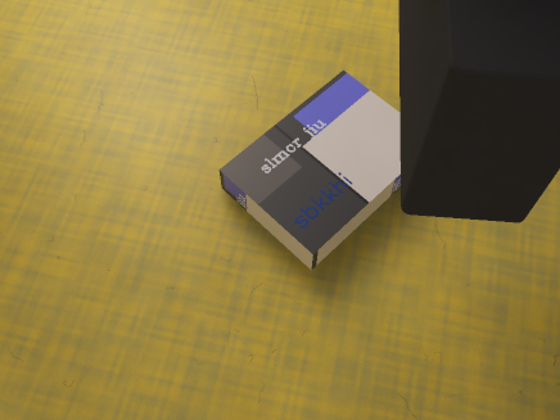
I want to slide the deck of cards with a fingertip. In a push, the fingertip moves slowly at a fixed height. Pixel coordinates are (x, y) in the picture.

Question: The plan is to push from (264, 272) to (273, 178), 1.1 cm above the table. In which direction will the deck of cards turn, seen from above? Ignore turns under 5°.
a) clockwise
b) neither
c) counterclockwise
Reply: a
